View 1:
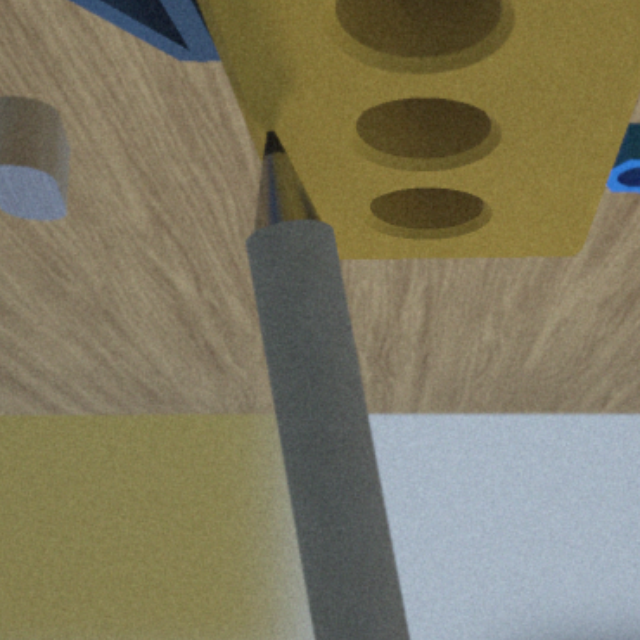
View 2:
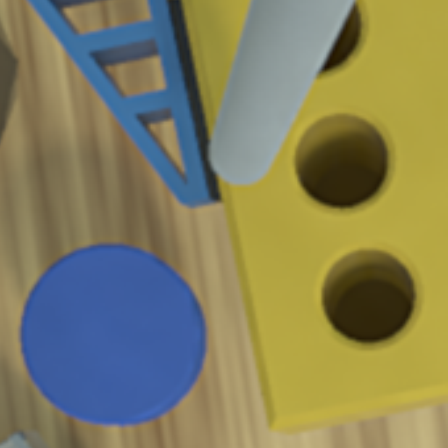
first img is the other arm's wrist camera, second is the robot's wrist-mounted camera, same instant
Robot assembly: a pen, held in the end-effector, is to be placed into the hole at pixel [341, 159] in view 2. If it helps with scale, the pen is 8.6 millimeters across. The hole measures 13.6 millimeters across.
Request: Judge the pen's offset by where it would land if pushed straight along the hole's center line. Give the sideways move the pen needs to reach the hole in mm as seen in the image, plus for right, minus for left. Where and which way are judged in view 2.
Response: +15 mm
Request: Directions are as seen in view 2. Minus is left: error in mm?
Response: -15 mm
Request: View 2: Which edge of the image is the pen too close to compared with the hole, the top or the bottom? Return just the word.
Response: bottom
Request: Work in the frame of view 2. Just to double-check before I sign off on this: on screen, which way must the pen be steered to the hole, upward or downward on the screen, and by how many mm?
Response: Upward, 1 mm
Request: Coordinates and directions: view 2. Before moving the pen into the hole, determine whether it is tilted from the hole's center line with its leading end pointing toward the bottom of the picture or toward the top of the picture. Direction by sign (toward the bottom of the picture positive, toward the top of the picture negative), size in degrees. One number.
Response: 0
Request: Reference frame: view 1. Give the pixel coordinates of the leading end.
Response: x=270, y=132
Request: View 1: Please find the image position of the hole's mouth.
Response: x=423, y=137
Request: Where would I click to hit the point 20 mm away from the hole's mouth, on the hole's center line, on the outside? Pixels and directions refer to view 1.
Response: x=425, y=329
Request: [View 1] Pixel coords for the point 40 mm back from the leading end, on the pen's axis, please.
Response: x=342, y=530
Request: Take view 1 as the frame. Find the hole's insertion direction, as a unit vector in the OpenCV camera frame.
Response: [-0.01, -0.98, 0.17]
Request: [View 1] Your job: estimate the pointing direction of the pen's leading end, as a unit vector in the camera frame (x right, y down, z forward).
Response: [-0.19, -0.97, 0.14]
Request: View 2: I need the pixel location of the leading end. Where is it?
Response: x=234, y=168
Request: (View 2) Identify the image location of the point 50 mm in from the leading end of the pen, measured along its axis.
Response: x=268, y=83
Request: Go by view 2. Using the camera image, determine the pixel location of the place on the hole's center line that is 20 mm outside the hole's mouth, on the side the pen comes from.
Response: x=334, y=130
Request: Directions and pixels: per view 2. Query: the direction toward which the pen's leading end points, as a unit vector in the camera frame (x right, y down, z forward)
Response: [-0.14, -0.02, 0.99]
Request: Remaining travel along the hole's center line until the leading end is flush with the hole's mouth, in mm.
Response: 0 mm
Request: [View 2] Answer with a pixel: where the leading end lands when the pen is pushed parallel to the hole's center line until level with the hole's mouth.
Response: x=235, y=168
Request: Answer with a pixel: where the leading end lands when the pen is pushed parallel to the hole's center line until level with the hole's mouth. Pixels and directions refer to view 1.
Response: x=271, y=130
